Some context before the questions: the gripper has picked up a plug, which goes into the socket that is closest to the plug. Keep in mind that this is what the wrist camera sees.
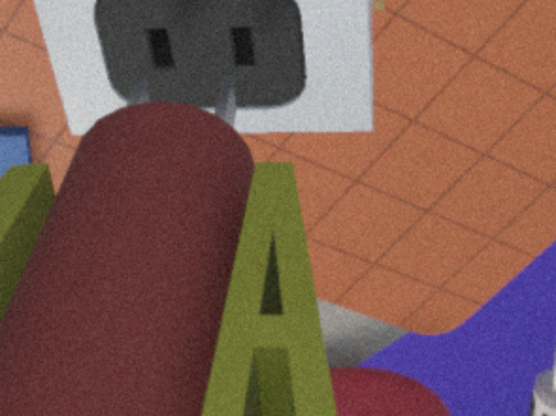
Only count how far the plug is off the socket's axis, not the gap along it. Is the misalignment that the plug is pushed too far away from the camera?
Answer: Yes
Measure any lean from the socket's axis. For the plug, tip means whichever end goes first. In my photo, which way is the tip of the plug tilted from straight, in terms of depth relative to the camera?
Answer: Away from the camera
